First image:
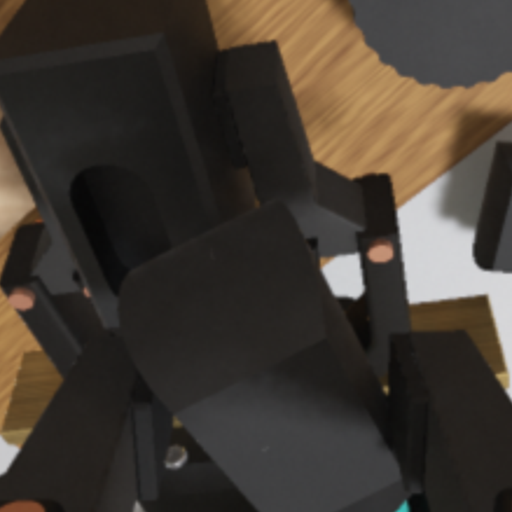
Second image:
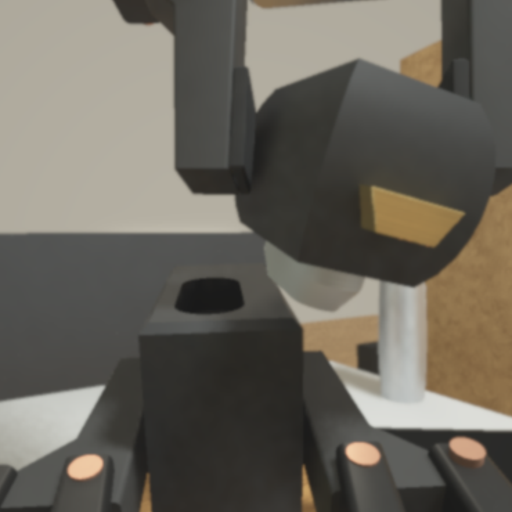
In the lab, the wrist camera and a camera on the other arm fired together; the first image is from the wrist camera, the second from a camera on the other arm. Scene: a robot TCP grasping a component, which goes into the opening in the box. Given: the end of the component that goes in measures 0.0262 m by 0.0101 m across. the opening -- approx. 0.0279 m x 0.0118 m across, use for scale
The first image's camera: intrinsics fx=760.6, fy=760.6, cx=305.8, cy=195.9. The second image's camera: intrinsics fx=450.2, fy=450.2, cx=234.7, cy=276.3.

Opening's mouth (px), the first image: (129, 241)
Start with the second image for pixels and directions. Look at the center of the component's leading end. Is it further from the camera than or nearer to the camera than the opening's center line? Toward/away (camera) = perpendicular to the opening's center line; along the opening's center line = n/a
Nearer
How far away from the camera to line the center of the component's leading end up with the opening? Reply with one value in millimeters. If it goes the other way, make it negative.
+6
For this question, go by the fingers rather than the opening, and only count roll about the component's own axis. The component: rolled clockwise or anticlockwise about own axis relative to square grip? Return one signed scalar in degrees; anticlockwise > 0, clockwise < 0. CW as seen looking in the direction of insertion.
+22
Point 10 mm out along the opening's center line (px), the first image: (116, 289)
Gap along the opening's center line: 2 mm
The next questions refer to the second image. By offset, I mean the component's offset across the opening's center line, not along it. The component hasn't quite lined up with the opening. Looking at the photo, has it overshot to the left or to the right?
It has overshot to the right.
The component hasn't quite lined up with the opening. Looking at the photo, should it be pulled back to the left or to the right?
It should be pulled back to the left.
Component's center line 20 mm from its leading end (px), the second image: (336, 173)
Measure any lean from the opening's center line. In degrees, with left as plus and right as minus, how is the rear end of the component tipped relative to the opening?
-16°
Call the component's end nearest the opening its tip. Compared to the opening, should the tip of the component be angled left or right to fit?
Right.
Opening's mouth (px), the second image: (210, 293)
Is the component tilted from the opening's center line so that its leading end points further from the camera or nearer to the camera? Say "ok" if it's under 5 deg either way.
ok
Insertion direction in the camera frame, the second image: [0.03, 0.98, 0.21]
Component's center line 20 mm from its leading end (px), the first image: (275, 372)
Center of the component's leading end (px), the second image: (300, 290)
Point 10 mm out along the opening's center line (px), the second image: (208, 239)
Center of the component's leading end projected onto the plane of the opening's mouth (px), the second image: (299, 300)
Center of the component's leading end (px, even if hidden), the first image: (241, 273)
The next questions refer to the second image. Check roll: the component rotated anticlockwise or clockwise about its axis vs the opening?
Anticlockwise
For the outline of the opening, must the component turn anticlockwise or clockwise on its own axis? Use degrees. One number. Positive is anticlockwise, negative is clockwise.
-11
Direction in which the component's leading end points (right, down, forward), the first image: [-0.29, -0.56, 0.78]
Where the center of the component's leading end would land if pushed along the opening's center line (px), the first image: (241, 266)
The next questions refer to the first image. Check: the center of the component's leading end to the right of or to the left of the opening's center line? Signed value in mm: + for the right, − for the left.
+17
